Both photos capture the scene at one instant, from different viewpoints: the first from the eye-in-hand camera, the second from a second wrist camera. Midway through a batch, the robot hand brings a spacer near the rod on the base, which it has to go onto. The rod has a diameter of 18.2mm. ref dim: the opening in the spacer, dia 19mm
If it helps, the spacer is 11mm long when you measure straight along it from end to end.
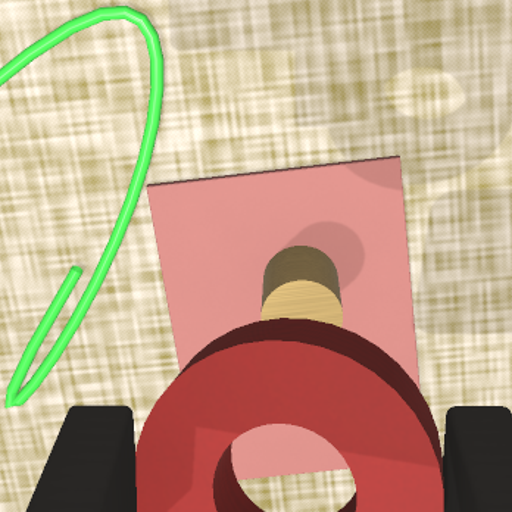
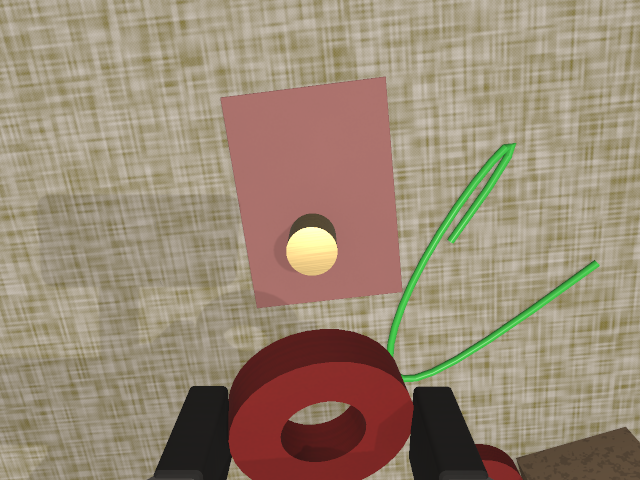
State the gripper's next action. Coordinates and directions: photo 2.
Tilt the spacer's back end 10° left and 12° towards the camera, pivoting on its leading end. Move the spacer 2.3 mm left and 13.3 mm towards the camera. Then guide it straight on.
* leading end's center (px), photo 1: (296, 458)
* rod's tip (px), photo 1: (302, 317)
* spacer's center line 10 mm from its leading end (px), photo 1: (284, 492)
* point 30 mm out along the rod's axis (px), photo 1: (304, 394)
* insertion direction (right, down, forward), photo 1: [0.00, -0.30, 0.95]
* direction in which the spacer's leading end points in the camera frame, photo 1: [0.16, -0.10, 0.98]
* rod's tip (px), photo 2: (311, 251)
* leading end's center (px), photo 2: (316, 396)
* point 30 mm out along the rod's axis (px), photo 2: (310, 284)
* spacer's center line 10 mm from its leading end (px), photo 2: (323, 430)
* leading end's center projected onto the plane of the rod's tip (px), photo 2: (317, 286)
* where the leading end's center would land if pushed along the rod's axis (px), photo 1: (293, 262)
